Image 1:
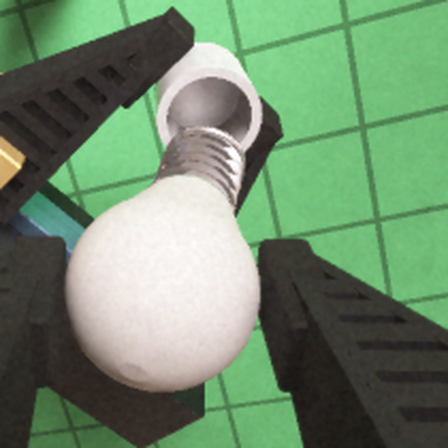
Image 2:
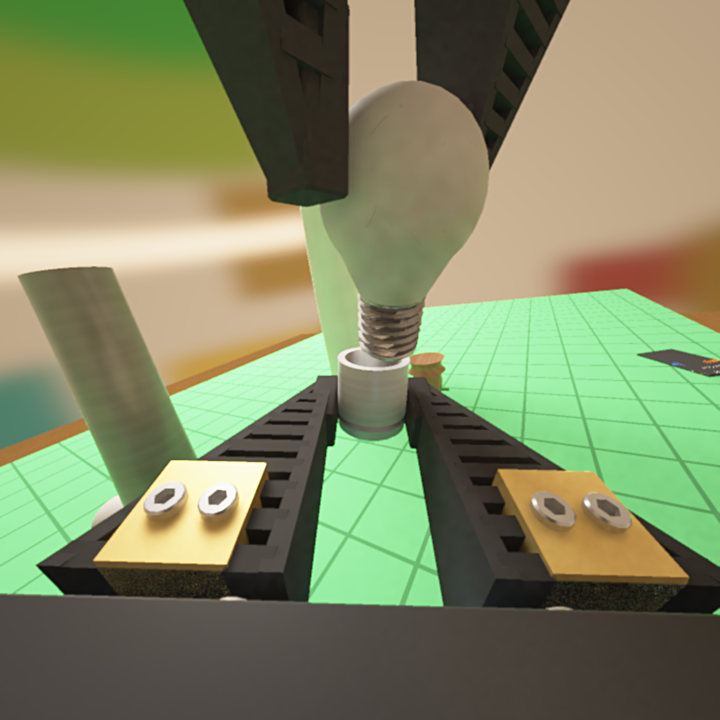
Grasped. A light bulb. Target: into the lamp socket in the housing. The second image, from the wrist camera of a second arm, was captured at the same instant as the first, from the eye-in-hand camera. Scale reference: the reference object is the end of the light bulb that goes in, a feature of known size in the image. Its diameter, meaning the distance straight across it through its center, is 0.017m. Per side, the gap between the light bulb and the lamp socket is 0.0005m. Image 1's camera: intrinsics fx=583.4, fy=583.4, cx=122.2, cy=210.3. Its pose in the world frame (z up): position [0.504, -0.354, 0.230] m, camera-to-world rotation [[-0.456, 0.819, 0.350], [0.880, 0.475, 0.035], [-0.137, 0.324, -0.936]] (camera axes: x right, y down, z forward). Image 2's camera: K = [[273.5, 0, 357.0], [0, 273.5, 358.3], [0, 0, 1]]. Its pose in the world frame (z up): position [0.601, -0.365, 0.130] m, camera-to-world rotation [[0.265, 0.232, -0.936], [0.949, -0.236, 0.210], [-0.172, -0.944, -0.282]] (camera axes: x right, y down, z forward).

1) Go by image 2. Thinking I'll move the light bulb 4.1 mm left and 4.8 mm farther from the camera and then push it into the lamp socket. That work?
Not yet. Swing the light bulb's back end 22° farther from the camera, pivoting on its leading end. Then make that move, and push it straight in.
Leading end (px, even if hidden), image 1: [206, 157]
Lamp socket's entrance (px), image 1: [209, 118]
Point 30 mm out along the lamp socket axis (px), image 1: [227, 179]
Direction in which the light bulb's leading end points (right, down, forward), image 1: [0.30, -0.66, 0.69]
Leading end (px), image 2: [388, 343]
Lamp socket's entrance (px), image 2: [373, 357]
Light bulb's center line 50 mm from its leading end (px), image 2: [406, 102]
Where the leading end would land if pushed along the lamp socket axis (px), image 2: [386, 363]
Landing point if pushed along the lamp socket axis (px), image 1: [203, 146]
